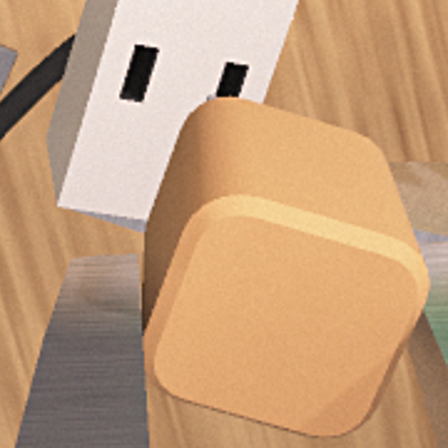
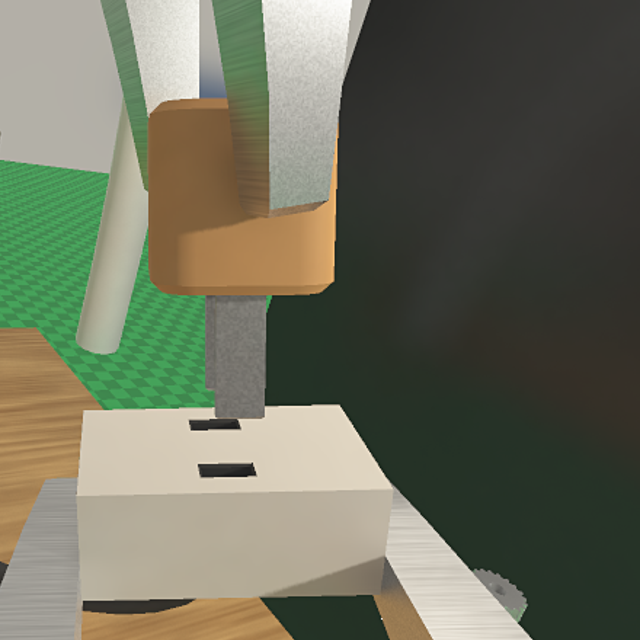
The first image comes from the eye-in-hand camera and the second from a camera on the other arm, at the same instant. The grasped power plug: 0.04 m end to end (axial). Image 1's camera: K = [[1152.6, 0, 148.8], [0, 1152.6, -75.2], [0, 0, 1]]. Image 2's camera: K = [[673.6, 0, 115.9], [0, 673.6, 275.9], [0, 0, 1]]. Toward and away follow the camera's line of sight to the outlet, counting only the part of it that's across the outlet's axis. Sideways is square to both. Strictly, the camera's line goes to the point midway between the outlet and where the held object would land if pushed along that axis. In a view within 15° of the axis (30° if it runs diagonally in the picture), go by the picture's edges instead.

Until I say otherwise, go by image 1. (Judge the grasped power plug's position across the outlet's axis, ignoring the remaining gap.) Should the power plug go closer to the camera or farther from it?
Closer
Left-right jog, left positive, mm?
5.5 mm
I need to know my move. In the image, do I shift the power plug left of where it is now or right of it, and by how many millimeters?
Left of it, 5.5 mm
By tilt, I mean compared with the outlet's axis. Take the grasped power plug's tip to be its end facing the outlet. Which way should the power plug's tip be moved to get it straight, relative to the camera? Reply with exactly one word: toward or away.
toward
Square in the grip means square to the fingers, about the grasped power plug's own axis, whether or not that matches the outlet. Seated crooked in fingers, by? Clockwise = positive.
+19°
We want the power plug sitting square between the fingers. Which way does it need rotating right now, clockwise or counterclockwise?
It needs rotating counterclockwise, by 19°.
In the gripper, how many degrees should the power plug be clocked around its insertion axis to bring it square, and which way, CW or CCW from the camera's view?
19° CCW
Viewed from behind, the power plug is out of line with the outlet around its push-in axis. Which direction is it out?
Clockwise
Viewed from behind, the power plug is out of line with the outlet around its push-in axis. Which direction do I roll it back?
Counterclockwise
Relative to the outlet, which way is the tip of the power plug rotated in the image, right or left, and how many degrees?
Right, 8 degrees
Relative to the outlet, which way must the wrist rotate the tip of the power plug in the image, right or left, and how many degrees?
Left, 8 degrees
